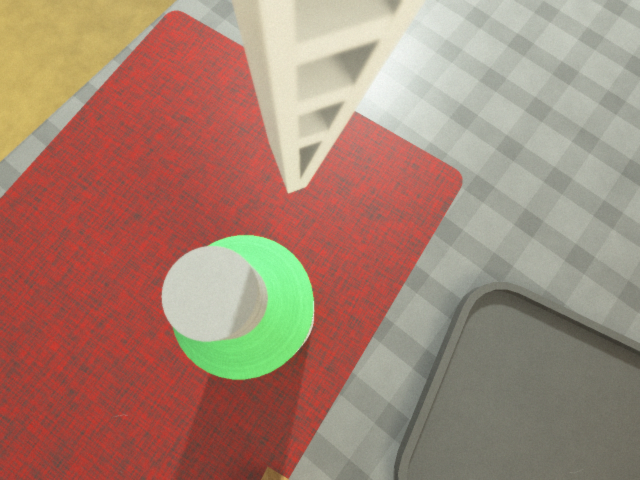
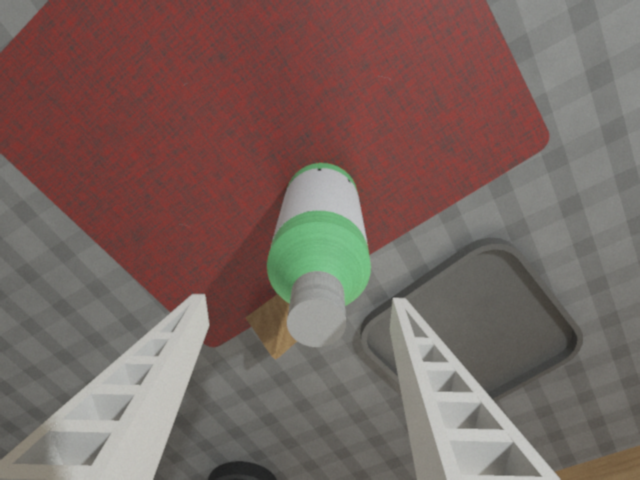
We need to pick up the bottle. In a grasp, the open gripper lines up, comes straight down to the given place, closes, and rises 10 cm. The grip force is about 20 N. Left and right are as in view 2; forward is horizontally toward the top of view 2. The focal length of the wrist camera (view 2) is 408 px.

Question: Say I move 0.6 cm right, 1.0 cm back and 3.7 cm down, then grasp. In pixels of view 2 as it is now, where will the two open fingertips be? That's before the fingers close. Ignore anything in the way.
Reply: (241, 282) and (392, 285)

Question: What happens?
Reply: It's held firmly, and lifts cleanly.

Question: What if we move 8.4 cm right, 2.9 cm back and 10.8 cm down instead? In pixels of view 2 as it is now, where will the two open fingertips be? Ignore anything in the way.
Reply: (379, 251) and (491, 253)

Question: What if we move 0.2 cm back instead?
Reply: (207, 314) and (390, 318)

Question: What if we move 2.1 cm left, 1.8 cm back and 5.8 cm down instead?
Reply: (201, 274) and (336, 276)

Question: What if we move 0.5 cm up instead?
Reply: (203, 317) and (392, 321)
